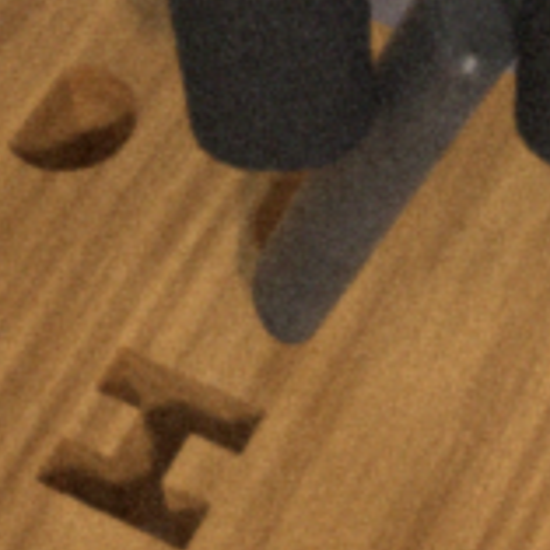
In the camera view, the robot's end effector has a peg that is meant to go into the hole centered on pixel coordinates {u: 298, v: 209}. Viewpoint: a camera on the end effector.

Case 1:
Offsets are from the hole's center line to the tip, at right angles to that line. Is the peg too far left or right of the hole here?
left

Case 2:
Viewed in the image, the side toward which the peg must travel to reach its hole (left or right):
Right

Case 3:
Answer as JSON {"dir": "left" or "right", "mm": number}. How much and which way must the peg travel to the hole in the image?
{"dir": "right", "mm": 1.0}

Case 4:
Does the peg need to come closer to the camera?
No.

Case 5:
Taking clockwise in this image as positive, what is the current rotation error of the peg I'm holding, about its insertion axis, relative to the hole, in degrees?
-24°

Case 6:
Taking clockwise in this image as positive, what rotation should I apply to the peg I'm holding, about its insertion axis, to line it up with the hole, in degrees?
+24°

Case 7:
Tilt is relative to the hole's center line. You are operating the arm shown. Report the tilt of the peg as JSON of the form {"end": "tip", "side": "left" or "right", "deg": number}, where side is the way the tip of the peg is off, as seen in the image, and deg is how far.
{"end": "tip", "side": "left", "deg": 18}

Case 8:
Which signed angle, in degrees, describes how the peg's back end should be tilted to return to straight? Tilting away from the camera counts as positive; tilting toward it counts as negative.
+5°
